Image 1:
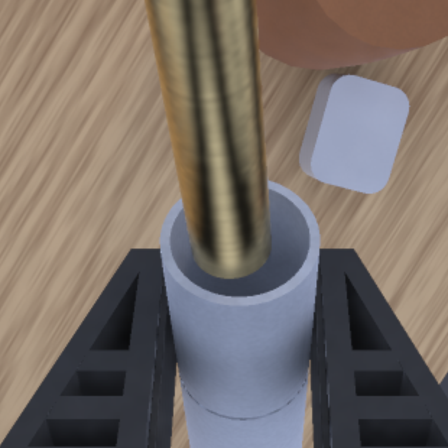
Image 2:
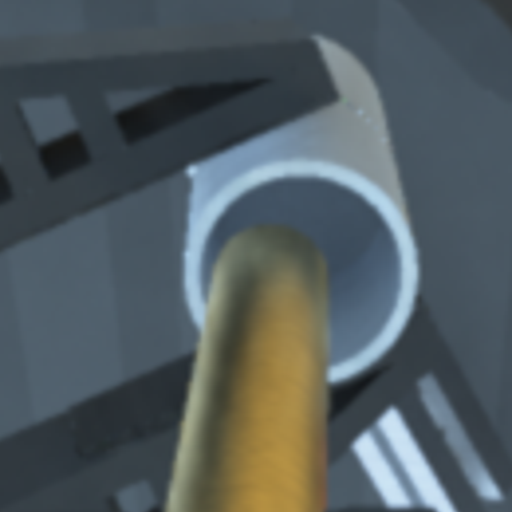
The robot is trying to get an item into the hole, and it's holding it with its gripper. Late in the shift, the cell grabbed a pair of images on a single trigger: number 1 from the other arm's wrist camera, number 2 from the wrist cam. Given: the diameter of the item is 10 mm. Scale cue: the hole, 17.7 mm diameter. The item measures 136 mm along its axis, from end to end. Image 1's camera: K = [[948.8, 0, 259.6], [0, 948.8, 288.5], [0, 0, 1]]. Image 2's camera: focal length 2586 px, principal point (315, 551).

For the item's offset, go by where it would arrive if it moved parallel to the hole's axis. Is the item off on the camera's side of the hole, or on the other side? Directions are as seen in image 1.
the camera's side
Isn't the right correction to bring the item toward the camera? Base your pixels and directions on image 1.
No
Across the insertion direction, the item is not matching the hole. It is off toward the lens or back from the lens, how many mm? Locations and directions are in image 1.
Toward the lens, 2.4 mm.
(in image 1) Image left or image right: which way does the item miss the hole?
Image left
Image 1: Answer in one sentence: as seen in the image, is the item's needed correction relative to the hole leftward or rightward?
Its needed correction is rightward.
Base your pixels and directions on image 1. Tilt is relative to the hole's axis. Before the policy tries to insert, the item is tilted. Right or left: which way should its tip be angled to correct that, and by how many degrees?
Left, 3 degrees
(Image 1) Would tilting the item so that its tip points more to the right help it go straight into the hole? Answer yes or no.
no
